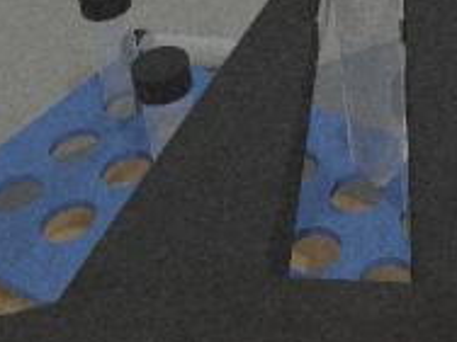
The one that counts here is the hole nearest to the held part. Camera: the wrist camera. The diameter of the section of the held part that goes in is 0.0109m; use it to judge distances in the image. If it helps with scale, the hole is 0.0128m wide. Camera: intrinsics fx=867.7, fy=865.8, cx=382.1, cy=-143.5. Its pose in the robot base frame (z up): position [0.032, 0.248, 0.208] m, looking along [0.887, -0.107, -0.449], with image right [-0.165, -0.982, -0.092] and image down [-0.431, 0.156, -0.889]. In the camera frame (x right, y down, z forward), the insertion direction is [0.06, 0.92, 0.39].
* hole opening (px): [388, 281]
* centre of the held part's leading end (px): [381, 181]
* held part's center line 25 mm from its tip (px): [374, 103]
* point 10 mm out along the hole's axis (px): [385, 246]
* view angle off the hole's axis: 41°
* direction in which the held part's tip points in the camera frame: [0.05, 0.80, 0.60]
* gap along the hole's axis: 26.8 mm
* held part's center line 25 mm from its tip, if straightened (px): [373, 78]
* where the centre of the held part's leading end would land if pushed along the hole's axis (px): [388, 279]
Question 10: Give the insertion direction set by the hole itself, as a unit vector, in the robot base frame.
[-0.06, 0.05, -1.00]
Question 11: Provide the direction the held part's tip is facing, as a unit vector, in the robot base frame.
[0.19, 0.02, -0.98]
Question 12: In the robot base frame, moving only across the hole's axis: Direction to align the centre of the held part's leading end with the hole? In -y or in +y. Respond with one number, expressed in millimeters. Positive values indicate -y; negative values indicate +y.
-0.1
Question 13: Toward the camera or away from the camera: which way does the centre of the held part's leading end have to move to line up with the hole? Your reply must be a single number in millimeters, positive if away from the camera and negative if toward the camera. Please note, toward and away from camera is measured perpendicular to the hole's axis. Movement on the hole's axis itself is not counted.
-0.5
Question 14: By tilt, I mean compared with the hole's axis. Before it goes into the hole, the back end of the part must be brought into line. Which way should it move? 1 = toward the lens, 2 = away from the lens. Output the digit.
2
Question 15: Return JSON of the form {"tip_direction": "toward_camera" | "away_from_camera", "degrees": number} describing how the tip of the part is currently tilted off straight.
{"tip_direction": "away_from_camera", "degrees": 14}
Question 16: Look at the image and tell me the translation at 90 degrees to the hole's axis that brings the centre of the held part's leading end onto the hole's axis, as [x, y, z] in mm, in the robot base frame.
[-0.5, 0.1, 0.0]
